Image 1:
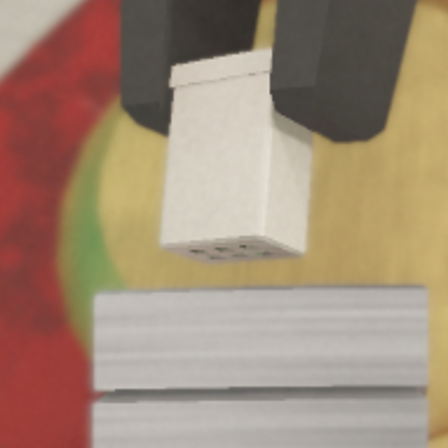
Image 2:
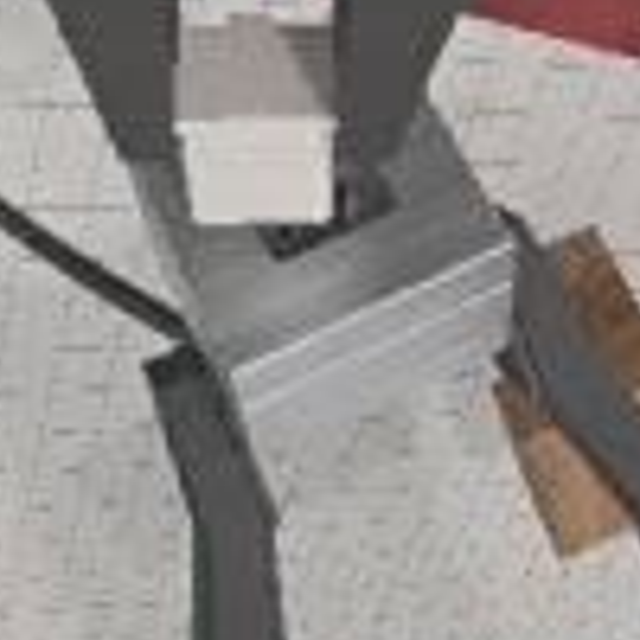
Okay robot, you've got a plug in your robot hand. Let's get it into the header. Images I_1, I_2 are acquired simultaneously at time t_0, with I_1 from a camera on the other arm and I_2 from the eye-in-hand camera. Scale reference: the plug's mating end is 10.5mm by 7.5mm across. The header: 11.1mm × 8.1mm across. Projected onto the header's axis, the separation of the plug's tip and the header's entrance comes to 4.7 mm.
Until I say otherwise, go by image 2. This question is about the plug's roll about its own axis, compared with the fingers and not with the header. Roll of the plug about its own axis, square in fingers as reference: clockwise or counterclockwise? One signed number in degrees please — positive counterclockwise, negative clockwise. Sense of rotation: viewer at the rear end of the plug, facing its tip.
0
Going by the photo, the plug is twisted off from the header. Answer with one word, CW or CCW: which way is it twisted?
CW
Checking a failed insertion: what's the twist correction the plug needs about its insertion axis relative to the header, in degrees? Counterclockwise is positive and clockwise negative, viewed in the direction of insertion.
25°
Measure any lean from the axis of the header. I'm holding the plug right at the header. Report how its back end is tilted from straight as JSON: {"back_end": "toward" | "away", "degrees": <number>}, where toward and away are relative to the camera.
{"back_end": "away", "degrees": 3}
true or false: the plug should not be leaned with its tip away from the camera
false
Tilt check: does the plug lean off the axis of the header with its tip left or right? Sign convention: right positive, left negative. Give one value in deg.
-2
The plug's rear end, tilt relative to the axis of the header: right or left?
Right
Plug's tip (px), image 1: (232, 252)
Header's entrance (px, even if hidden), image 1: (275, 305)
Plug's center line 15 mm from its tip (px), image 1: (246, 85)
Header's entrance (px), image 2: (315, 196)
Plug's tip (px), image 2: (261, 180)
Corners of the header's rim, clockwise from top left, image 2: (231, 184), (355, 127), (400, 208), (273, 267)
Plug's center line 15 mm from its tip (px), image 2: (250, 79)
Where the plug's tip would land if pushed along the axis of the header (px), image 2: (266, 206)
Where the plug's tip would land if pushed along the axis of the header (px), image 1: (231, 307)
